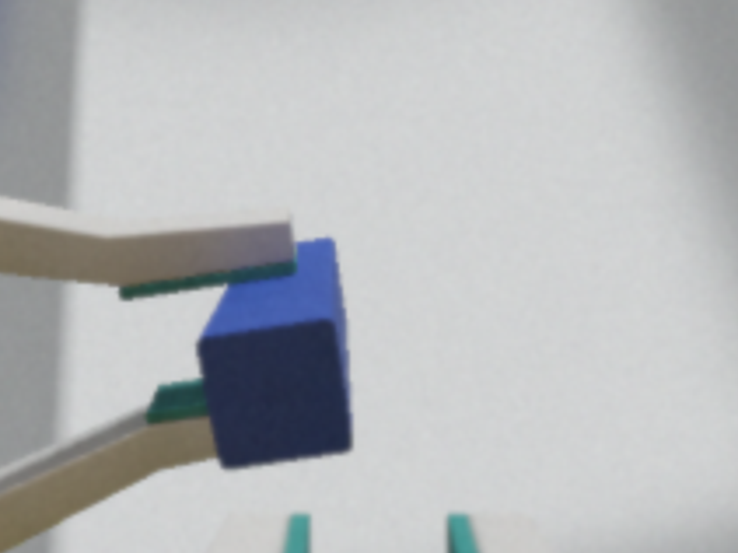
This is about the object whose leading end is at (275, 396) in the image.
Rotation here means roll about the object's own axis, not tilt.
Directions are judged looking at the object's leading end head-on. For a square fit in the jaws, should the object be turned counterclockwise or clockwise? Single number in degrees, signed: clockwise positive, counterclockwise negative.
0
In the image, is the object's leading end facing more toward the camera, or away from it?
toward
